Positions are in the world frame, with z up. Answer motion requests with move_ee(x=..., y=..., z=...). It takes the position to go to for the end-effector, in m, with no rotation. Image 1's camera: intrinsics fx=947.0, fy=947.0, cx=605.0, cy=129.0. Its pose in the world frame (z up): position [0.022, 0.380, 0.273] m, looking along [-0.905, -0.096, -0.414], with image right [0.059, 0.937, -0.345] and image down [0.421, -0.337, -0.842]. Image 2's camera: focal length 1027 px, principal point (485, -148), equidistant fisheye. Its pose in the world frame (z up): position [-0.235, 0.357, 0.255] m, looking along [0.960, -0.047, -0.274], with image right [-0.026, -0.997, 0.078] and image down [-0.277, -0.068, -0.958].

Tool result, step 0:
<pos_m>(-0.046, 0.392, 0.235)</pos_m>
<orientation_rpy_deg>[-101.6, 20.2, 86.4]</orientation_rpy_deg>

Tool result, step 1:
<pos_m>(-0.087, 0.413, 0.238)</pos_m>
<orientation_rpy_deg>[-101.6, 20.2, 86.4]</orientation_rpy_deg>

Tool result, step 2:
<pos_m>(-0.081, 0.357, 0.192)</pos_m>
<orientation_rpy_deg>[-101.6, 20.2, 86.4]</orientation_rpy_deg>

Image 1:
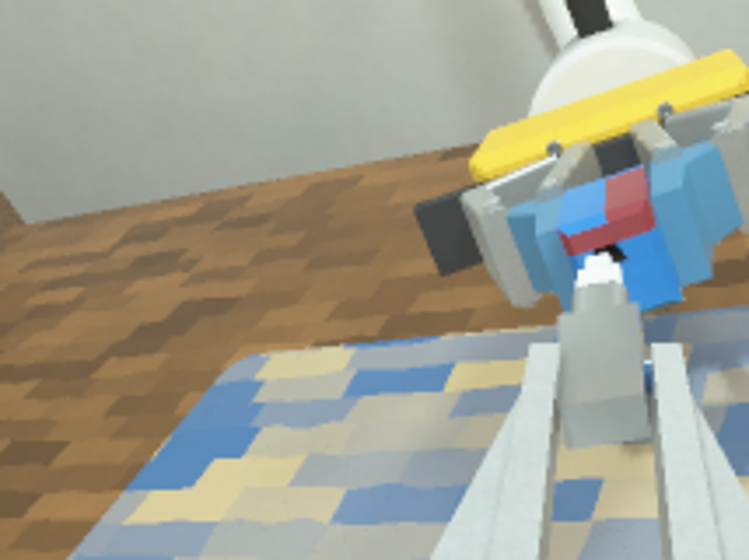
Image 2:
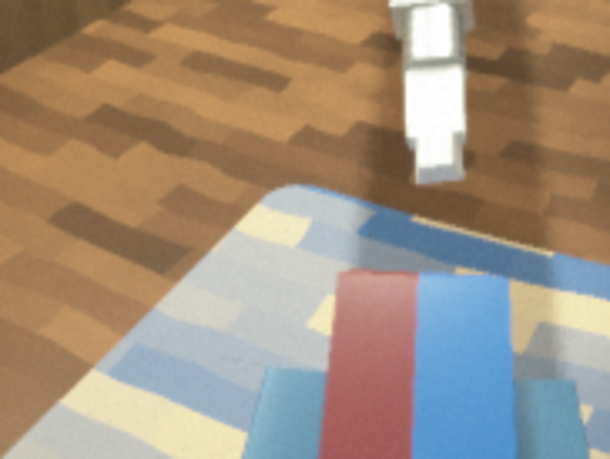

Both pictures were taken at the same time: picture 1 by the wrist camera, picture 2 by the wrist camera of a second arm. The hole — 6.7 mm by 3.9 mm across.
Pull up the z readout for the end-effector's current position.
0.192

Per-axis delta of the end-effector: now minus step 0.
(-0.035, -0.035, -0.043)

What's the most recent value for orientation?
[-101.6, 20.2, 86.4]

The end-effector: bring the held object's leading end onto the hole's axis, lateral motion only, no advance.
move_ee(x=-0.080, y=0.357, z=0.187)
